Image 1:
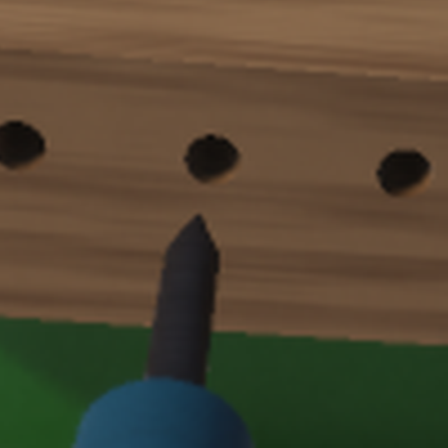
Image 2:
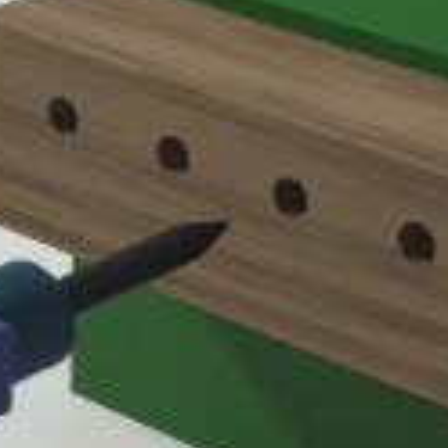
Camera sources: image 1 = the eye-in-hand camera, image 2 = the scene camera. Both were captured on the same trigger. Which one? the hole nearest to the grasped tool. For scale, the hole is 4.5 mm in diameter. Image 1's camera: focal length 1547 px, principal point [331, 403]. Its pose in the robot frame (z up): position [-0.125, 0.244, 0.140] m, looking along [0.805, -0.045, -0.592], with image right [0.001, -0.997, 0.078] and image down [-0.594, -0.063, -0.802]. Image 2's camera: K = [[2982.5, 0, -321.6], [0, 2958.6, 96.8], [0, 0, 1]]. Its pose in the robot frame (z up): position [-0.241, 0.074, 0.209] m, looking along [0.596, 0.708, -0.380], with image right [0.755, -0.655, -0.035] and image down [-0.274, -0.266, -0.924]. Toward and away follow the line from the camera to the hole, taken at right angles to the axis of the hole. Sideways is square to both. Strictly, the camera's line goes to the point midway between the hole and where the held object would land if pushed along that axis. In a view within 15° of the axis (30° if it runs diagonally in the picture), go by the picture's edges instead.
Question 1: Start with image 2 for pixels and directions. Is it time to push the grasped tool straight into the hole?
Yes. It's lined up and straight, so slide it straight in.
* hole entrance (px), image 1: [212, 160]
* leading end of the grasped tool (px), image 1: [198, 217]
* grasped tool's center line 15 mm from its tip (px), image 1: [182, 325]
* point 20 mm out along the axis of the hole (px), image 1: [194, 291]
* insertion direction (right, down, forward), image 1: [0.00, -0.59, 0.80]
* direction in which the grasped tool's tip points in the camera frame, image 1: [0.00, -0.59, 0.80]
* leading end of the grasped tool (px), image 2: [227, 223]
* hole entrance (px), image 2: [290, 197]
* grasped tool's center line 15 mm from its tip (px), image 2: [130, 268]
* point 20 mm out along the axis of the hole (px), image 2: [163, 256]
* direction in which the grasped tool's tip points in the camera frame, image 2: [0.76, -0.27, 0.60]
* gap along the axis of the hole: 9.4 mm
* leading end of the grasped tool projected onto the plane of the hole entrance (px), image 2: [286, 196]
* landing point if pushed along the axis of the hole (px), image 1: [206, 160]
